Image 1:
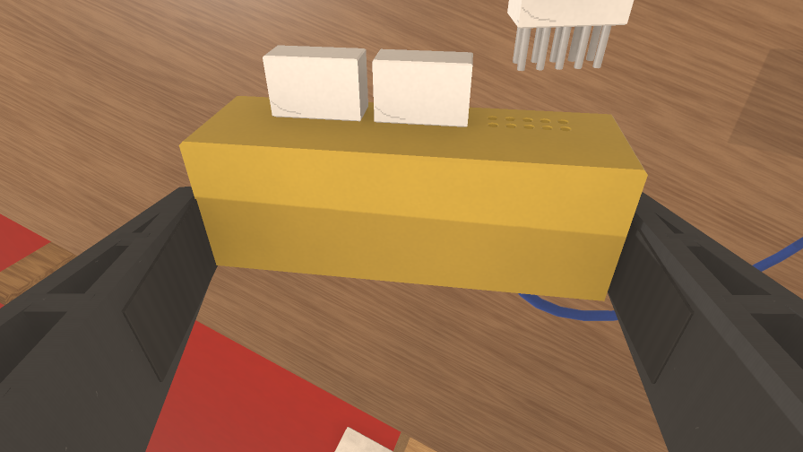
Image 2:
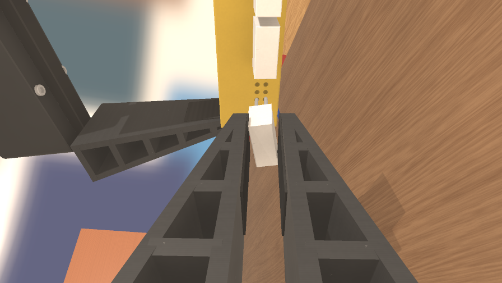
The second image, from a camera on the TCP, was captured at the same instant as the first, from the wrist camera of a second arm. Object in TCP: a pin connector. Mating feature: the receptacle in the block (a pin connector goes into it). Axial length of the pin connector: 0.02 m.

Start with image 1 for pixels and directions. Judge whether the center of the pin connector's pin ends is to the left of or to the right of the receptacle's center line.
Right
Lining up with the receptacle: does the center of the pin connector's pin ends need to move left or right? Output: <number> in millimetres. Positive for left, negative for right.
3
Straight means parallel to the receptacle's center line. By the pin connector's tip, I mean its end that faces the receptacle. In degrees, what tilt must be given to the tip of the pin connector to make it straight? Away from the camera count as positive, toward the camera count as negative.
-5°
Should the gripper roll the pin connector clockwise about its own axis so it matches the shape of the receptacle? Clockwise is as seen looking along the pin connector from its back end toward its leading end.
Yes
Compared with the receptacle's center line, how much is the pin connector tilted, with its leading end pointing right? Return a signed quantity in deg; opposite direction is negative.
-1
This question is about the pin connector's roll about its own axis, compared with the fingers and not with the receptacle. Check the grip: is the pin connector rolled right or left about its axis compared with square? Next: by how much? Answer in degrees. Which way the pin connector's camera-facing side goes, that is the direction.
8° right
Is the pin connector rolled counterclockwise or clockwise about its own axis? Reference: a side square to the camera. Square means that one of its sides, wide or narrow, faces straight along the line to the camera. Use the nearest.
Counterclockwise
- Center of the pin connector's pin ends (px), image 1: [555, 64]
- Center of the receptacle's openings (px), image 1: [528, 123]
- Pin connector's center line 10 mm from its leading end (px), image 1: [567, 7]
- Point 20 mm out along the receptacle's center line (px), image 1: [545, 15]
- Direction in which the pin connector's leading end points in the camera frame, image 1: [0.02, 0.76, 0.65]
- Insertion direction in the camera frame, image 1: [0.00, 0.82, 0.58]
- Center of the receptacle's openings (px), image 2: [261, 92]
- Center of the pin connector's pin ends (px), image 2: [263, 114]
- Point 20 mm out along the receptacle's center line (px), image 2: [265, 119]
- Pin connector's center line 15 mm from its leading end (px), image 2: [263, 137]
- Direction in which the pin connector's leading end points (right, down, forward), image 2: [0.03, -0.62, 0.79]
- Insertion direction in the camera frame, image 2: [-0.05, -0.62, 0.78]
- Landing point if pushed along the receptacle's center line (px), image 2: [261, 99]
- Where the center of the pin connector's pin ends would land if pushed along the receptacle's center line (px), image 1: [544, 123]
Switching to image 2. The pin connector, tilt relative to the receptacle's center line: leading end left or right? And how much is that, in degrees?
5° right
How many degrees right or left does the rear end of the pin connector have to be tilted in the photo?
5° right.
